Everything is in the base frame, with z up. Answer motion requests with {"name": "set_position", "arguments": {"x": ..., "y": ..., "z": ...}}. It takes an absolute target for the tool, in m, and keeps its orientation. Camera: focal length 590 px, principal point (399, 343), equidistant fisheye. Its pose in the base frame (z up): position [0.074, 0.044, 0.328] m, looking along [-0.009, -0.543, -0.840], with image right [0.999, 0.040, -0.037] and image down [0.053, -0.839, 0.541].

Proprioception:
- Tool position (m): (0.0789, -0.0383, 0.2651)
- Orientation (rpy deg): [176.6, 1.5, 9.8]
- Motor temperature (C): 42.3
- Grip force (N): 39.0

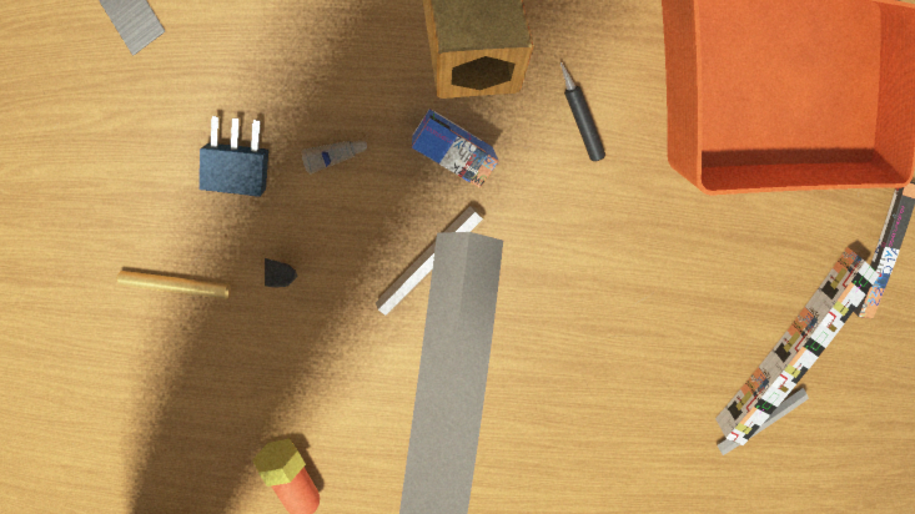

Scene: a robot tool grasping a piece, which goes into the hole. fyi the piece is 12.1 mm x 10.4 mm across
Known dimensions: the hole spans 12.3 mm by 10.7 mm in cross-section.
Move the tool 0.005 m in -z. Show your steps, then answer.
Now at (0.0789, -0.0383, 0.2651)
Move by (0.0000, 0.0000, -0.0050)
x: 0.0789 + 0.0000 = 0.0789
y: -0.0383 + 0.0000 = -0.0383
z: 0.2651 - 0.0050 = 0.2601
So: {"name": "set_position", "arguments": {"x": 0.0789, "y": -0.0383, "z": 0.2601}}
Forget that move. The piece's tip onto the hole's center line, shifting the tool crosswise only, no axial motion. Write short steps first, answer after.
Now at (0.0789, -0.0383, 0.2651)
Move by (0.0056, 0.0021, 0.0013)
x: 0.0789 + 0.0056 = 0.0845
y: -0.0383 + 0.0021 = -0.0362
z: 0.2651 + 0.0013 = 0.2664
So: {"name": "set_position", "arguments": {"x": 0.0845, "y": -0.0362, "z": 0.2664}}
